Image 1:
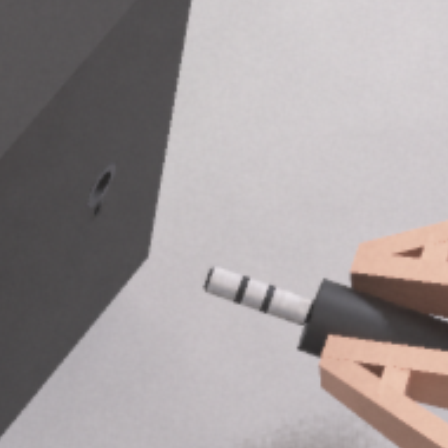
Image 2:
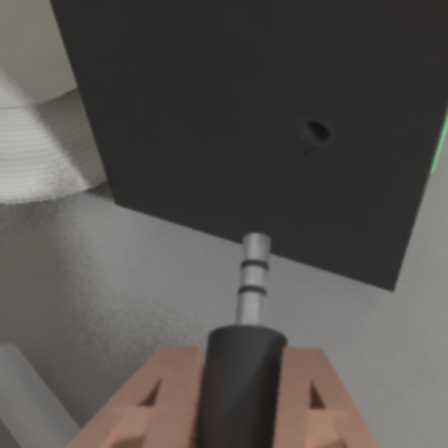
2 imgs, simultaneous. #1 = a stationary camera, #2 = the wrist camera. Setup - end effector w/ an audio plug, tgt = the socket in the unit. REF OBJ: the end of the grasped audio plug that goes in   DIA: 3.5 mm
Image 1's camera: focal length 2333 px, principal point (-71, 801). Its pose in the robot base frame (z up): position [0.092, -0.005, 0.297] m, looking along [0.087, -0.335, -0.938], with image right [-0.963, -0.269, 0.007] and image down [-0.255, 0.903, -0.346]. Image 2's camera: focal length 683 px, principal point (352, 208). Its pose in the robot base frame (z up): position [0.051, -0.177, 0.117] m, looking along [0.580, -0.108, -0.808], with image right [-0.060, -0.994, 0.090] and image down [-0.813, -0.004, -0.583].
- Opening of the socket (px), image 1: (101, 185)
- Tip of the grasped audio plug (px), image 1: (206, 277)
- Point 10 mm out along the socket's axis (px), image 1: (166, 225)
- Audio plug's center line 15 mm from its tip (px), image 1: (318, 316)
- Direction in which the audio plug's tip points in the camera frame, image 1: [-0.94, -0.34, 0.03]
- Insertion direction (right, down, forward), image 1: [-0.81, -0.56, 0.20]
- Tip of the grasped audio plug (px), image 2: (257, 236)
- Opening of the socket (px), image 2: (315, 131)
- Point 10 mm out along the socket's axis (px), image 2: (291, 183)
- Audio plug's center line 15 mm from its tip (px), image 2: (247, 347)
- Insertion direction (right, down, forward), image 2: [0.29, -0.76, 0.58]
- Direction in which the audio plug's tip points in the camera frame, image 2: [0.01, -0.86, 0.52]
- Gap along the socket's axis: 18 mm
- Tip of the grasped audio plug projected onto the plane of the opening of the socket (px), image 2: (303, 140)
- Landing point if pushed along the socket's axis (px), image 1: (91, 207)

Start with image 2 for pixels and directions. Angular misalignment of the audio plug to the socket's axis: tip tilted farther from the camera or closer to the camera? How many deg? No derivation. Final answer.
0°

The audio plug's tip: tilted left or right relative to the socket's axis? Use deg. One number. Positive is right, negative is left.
-18

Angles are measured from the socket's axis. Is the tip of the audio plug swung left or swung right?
It's swung left.

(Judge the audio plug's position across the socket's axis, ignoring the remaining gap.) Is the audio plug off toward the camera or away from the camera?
away from the camera

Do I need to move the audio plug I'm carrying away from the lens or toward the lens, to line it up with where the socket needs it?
I need to move it toward the lens.

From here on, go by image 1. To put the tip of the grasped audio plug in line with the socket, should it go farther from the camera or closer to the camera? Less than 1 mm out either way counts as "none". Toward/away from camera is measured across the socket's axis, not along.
Closer
